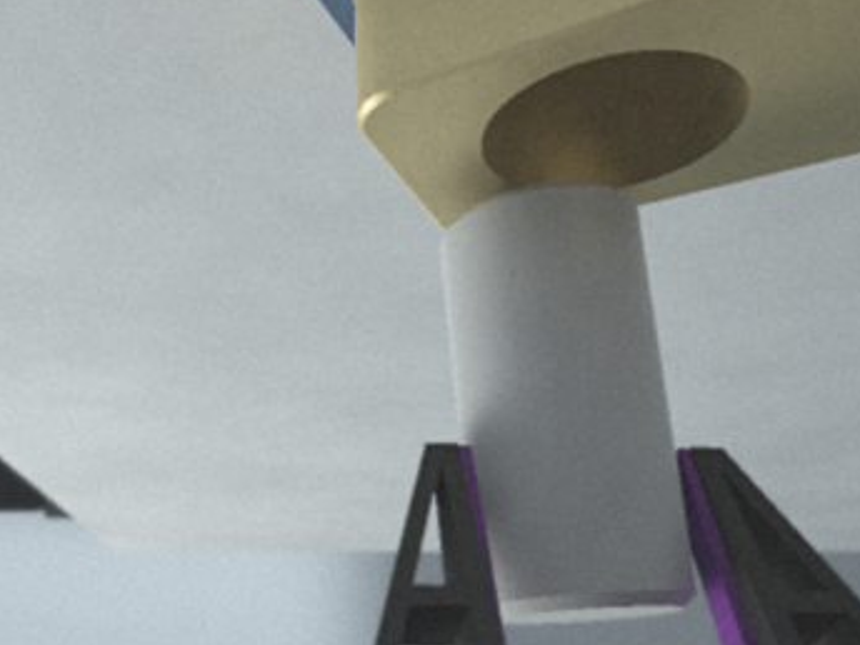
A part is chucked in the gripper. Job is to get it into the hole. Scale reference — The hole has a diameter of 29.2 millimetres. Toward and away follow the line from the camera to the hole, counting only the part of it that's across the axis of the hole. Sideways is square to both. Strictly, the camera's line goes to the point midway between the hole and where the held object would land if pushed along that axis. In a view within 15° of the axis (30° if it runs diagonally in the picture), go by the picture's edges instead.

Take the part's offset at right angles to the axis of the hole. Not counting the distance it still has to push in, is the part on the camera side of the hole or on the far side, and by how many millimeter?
On the far side, 15 mm.
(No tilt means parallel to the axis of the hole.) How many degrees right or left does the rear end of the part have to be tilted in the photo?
3° left.
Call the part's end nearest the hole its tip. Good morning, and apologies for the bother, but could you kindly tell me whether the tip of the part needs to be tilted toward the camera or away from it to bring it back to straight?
Away
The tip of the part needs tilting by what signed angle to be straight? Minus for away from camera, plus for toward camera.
-2°
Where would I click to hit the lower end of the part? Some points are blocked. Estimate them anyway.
(535,222)
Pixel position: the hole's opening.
(609,130)
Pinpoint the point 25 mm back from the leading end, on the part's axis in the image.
(557,401)
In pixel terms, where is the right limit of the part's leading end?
(623,204)
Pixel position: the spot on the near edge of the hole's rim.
(609,55)
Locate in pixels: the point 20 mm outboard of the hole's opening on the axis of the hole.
(623,287)
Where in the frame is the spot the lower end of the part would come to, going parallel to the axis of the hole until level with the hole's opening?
(533,203)
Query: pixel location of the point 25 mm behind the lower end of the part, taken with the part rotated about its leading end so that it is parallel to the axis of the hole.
(547,400)
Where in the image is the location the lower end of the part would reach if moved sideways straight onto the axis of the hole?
(611,151)
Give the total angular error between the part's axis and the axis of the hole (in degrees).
4
